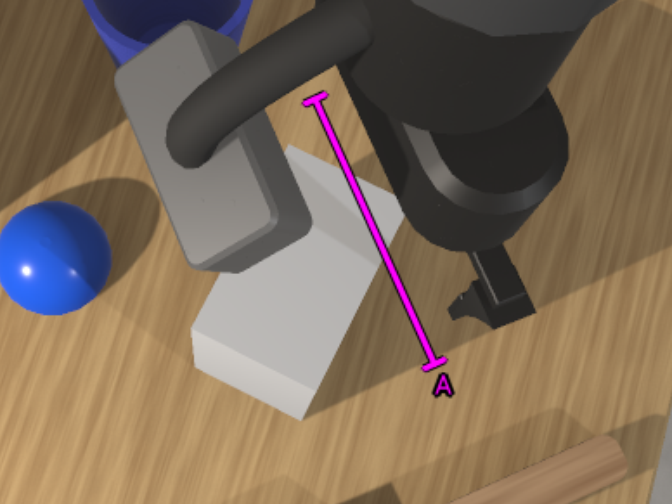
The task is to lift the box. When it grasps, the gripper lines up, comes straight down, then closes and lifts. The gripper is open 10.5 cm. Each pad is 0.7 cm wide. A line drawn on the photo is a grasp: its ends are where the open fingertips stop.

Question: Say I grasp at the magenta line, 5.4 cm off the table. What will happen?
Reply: It slips out as the fingers close.
